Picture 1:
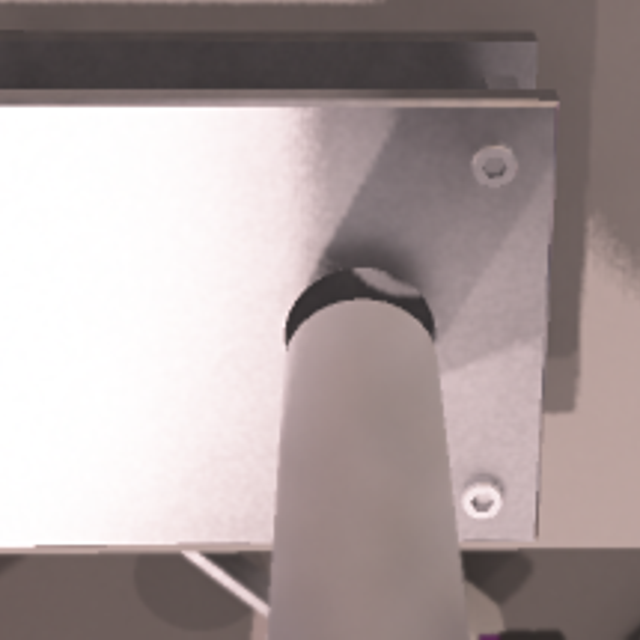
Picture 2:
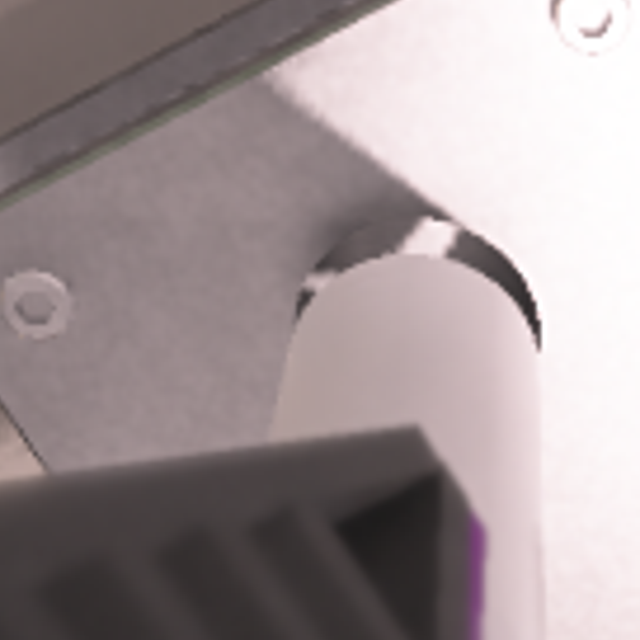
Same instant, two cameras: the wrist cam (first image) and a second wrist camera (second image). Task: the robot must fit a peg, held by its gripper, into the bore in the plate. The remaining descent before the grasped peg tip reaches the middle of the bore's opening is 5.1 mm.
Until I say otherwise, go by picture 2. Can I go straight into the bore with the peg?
Yes. It's lined up and straight, so guide it straight in.
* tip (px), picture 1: [361, 368]
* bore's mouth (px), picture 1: [360, 335]
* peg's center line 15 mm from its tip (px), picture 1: [363, 478]
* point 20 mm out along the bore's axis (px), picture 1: [363, 477]
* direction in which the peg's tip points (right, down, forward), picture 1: [-0.04, -0.28, 0.96]
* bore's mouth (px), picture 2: [417, 337]
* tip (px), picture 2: [413, 373]
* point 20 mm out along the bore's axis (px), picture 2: [402, 497]
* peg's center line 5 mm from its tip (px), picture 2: [410, 412]
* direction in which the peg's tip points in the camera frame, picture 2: [-0.03, -0.48, 0.88]
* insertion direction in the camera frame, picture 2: [-0.03, -0.48, 0.88]
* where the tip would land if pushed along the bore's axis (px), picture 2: [417, 337]
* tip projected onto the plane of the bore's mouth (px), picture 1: [360, 336]
